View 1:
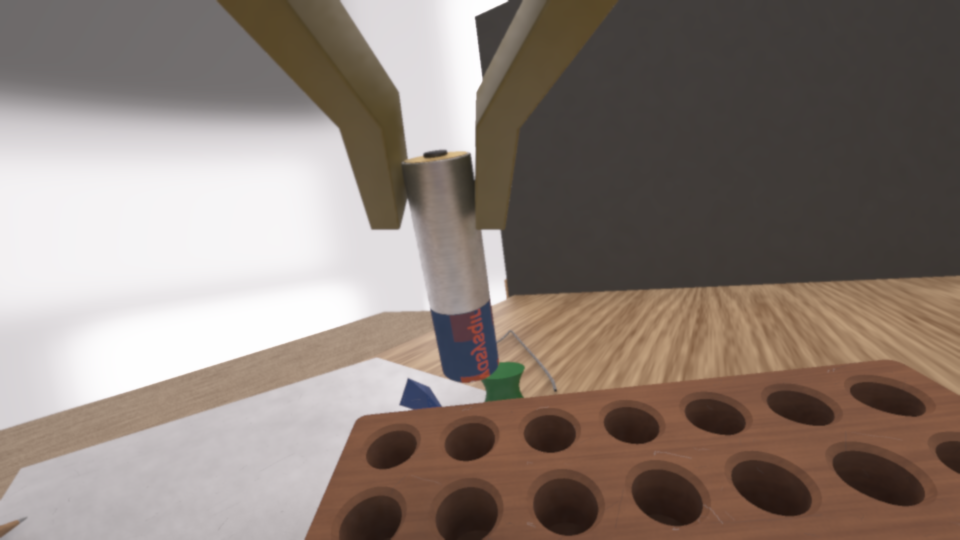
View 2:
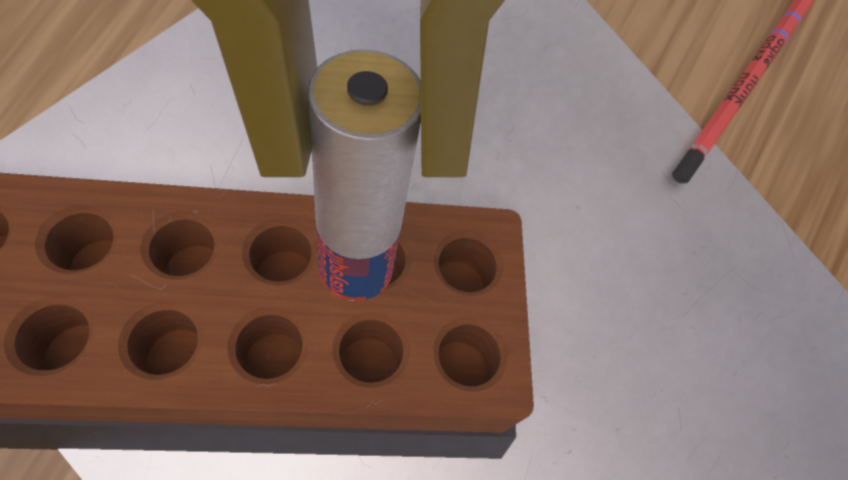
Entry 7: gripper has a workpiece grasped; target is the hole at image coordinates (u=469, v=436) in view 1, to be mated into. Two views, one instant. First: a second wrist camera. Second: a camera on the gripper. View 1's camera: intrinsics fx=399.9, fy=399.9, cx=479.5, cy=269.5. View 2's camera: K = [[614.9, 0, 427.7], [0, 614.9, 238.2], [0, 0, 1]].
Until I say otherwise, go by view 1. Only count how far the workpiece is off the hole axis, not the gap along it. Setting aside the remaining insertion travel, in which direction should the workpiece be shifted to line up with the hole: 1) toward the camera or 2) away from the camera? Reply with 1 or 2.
2
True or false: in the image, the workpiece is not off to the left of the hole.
True
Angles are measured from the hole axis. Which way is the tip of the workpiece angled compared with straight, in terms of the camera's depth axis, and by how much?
Away from the camera, 2°
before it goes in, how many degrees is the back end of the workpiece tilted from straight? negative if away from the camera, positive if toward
+2°
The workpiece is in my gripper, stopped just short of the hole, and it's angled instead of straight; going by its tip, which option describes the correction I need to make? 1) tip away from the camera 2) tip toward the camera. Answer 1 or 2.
2
